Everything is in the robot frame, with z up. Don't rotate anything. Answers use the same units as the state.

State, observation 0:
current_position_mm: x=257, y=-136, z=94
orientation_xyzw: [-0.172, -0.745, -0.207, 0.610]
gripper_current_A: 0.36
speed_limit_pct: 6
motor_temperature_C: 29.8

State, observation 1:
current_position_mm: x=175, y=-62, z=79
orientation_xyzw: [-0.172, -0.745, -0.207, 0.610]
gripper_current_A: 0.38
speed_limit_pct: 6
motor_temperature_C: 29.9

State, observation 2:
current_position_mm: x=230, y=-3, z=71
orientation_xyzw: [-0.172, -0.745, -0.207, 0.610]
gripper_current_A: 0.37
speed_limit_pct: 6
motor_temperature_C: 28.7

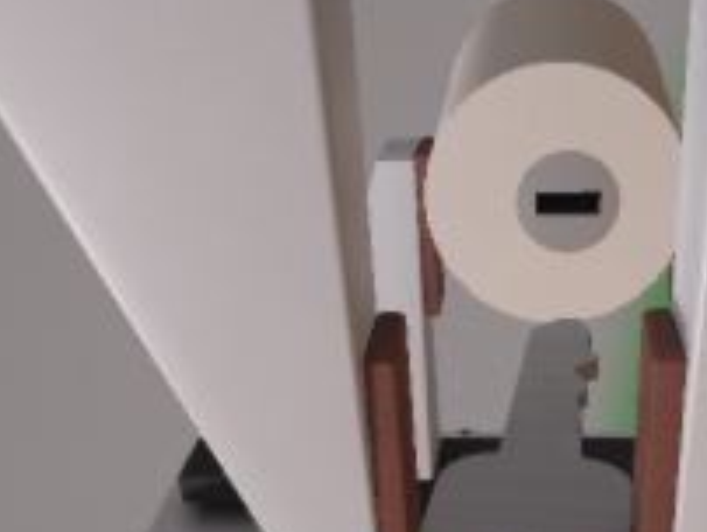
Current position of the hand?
x=230, y=-3, z=71
